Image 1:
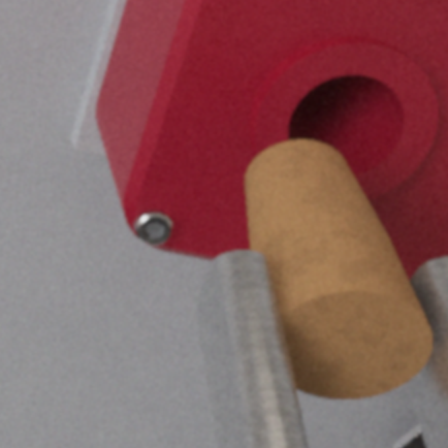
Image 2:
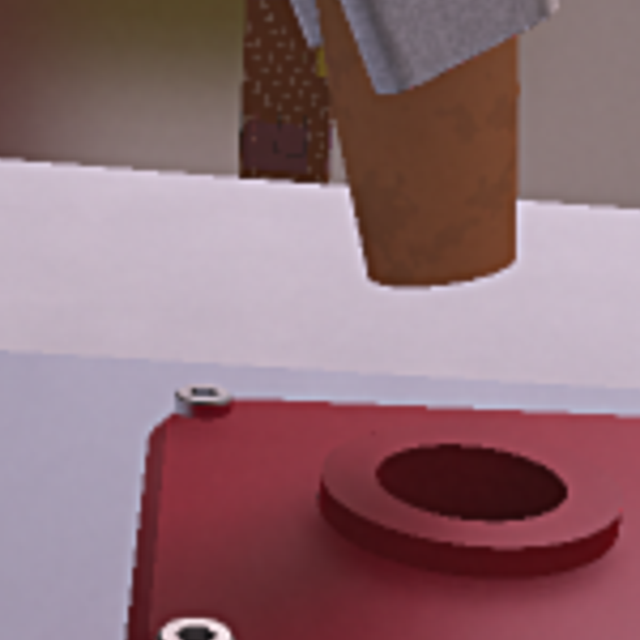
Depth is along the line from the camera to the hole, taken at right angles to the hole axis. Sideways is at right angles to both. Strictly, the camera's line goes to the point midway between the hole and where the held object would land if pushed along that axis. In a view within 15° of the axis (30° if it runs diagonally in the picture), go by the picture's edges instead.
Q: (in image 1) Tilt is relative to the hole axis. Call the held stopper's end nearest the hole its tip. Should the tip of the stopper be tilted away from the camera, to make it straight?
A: Yes
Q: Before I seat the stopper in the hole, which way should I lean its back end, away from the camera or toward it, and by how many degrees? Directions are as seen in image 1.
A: Toward the camera, by 5 degrees.
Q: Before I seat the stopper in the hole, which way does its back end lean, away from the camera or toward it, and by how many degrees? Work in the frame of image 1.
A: Away from the camera, by 5 degrees.
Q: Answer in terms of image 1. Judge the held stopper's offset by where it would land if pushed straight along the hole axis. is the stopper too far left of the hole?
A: yes
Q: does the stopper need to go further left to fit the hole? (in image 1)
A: no
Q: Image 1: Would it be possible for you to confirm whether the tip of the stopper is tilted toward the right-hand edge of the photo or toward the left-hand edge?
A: It is tilted toward the right-hand edge.
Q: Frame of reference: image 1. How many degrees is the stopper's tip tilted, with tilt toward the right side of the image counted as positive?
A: 11°
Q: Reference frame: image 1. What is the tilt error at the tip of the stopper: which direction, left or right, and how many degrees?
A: Right, 11°
